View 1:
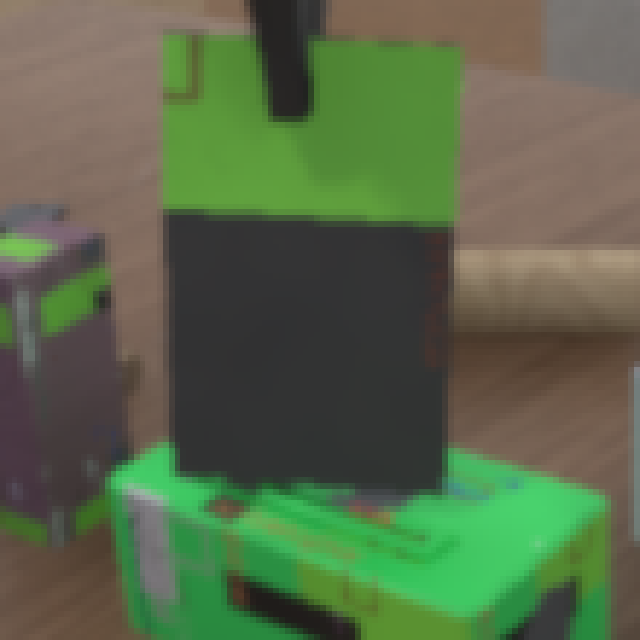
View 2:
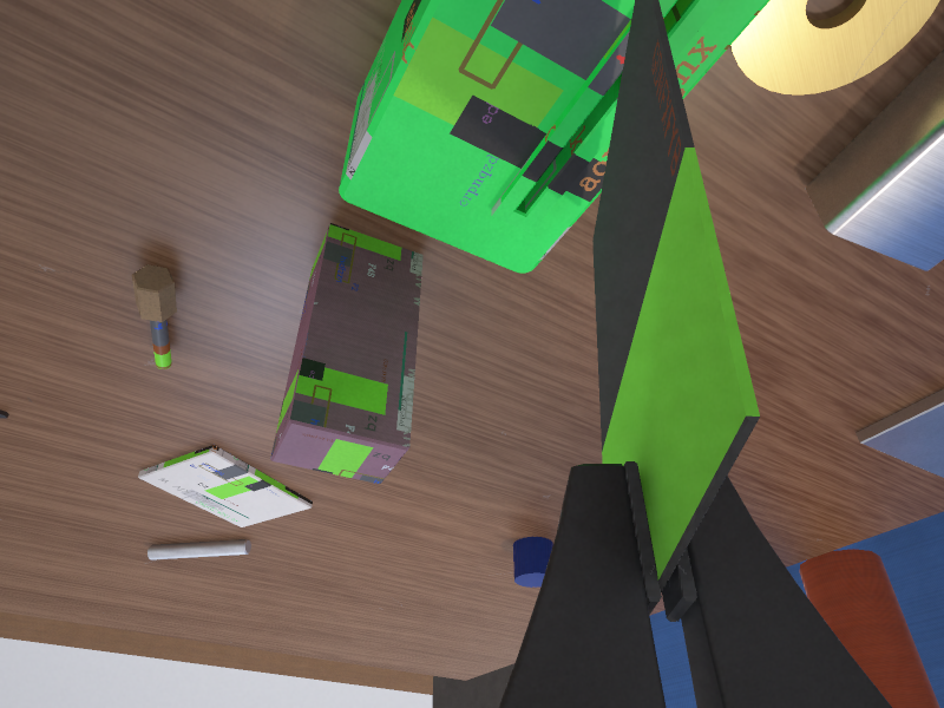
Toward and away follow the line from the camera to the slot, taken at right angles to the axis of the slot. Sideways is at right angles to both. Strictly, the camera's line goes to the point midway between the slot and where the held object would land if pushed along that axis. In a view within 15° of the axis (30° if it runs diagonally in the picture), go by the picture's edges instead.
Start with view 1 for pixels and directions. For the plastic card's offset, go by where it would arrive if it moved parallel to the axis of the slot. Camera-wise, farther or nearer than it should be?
Nearer
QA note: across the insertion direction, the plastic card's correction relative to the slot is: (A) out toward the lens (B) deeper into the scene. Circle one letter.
B
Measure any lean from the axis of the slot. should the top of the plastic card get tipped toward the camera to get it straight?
yes
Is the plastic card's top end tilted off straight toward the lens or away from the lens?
Away from the lens, 4 degrees.
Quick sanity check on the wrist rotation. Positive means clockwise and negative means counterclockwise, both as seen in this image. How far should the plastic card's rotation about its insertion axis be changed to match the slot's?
29°
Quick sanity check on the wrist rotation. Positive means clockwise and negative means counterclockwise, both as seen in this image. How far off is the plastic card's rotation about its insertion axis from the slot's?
-29°
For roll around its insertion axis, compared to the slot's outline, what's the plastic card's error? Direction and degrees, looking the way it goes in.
Counterclockwise 29°
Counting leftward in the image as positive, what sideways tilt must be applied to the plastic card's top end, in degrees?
4°
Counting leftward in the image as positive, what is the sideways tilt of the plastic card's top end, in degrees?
-4°
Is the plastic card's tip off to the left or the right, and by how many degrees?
The left, 4°
